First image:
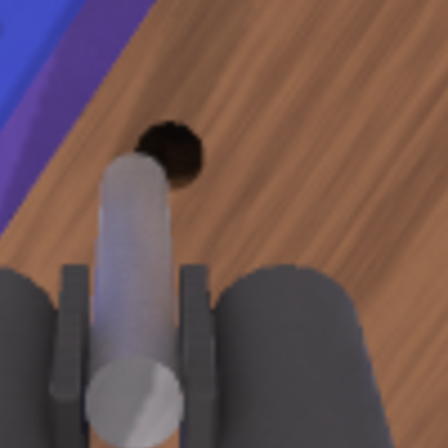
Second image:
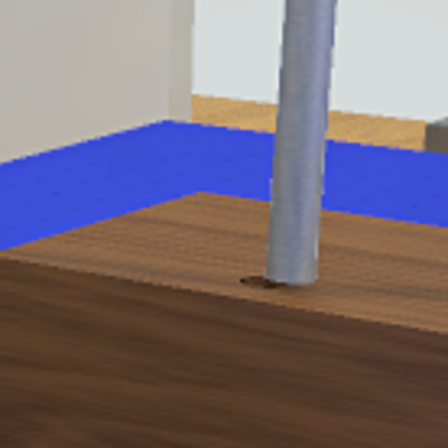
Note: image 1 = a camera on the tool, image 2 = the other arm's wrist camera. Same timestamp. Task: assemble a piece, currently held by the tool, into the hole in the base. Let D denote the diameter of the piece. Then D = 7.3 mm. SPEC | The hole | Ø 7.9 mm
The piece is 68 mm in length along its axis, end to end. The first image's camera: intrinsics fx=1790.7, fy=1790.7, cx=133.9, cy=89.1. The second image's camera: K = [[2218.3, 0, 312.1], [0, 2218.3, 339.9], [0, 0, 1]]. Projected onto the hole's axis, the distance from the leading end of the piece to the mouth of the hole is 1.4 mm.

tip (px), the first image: (134, 185)
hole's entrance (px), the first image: (169, 156)
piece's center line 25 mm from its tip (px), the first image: (134, 246)
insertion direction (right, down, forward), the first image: [0.07, -0.14, 0.99]
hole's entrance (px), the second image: (266, 281)
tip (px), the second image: (290, 279)
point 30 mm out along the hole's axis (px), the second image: (273, 76)
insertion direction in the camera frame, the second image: [-0.04, 0.97, 0.26]
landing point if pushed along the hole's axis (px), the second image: (289, 288)
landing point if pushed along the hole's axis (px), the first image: (135, 183)
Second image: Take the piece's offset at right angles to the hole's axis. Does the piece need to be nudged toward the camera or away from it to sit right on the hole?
Away from it
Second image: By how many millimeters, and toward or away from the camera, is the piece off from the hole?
3.6 mm toward the camera.
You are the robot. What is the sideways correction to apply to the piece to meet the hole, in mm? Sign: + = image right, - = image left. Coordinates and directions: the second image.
-3.4 mm
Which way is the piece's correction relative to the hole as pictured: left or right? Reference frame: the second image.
Left
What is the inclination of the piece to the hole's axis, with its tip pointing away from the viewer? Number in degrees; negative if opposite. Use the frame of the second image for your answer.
-4
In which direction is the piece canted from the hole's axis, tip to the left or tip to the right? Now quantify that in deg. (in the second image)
left, 2°
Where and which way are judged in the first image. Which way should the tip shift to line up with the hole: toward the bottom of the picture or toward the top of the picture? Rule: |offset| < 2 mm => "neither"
up
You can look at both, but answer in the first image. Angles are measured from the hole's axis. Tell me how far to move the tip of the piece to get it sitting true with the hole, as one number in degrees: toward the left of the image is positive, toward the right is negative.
-4°
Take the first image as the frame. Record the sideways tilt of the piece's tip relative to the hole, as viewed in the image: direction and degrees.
Left, 4°
